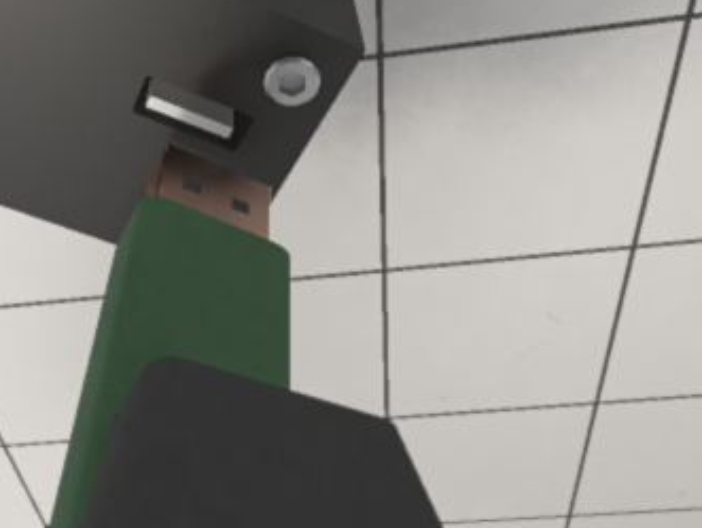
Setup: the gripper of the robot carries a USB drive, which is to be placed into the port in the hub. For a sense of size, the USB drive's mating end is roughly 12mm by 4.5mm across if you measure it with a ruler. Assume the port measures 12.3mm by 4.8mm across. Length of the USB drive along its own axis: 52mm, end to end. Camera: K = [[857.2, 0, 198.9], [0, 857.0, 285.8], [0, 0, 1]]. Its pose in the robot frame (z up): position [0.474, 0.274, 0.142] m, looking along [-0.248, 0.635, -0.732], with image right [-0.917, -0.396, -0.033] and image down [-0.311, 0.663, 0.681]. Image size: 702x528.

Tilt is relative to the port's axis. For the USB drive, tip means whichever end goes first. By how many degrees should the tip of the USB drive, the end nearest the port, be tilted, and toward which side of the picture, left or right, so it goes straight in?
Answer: 3° to the left
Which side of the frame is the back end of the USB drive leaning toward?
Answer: Left
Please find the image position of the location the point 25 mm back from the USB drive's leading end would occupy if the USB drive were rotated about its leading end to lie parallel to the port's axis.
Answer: (204, 355)
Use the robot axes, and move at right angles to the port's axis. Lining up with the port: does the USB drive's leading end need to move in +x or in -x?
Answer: +x
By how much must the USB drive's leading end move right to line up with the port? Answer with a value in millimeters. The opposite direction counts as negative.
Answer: -2.3
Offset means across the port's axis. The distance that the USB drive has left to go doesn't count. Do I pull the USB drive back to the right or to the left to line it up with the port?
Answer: left
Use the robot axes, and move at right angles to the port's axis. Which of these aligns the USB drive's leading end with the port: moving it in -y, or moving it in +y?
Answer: -y
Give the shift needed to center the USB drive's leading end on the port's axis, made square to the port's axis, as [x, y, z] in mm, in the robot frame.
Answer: [3.7, -3.3, 0.0]
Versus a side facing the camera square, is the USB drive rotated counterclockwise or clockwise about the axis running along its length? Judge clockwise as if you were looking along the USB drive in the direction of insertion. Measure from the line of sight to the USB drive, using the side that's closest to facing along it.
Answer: Clockwise
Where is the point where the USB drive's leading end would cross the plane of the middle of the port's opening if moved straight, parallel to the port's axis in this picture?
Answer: (212, 151)
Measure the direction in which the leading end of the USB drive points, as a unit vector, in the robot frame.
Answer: [-0.05, 0.00, -1.00]
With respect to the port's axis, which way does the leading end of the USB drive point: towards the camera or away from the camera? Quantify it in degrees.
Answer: Away, 1°
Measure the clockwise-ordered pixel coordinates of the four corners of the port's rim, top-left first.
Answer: (146, 74), (255, 117), (235, 152), (130, 111)
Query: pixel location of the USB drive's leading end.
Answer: (210, 179)
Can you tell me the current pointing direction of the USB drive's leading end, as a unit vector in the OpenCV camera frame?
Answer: [0.08, -0.67, 0.74]
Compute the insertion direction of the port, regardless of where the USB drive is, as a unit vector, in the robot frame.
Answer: [0.00, 0.00, -1.00]
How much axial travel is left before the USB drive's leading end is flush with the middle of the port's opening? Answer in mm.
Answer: 5.4 mm
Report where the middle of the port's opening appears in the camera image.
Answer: (192, 114)
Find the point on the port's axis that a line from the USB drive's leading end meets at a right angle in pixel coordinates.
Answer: (190, 143)
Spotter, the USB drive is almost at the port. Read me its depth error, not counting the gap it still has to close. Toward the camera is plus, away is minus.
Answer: -4.4 mm
